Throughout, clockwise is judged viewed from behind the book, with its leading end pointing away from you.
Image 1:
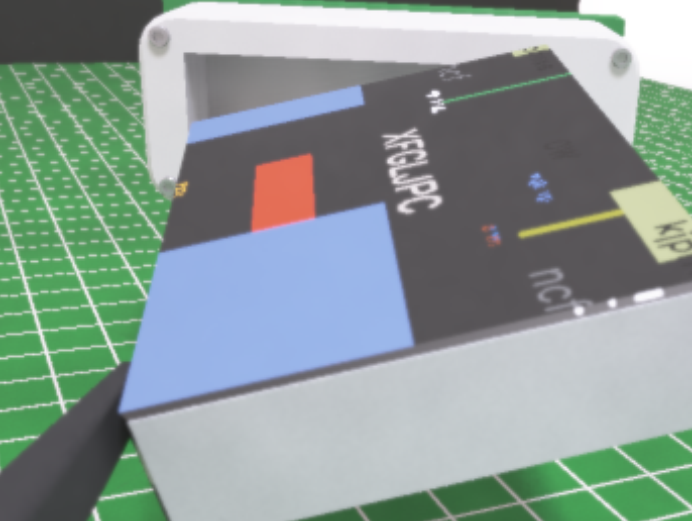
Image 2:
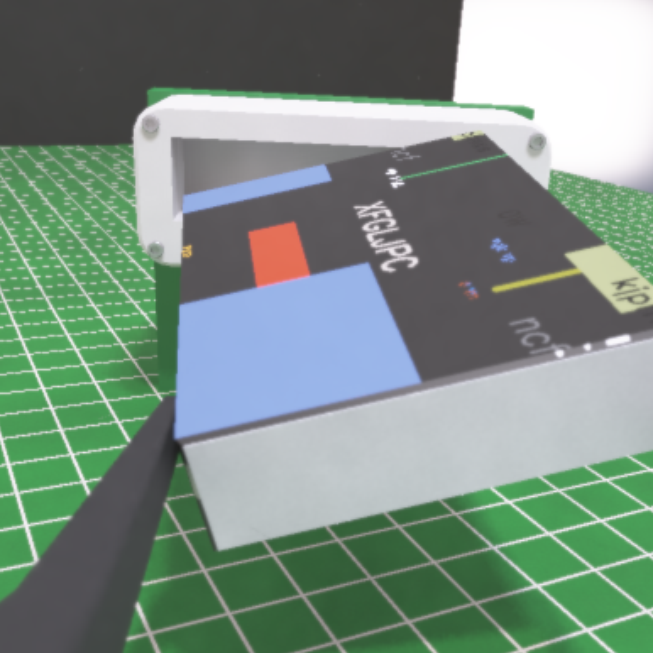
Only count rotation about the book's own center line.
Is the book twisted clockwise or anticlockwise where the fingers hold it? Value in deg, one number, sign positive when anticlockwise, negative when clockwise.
9.6
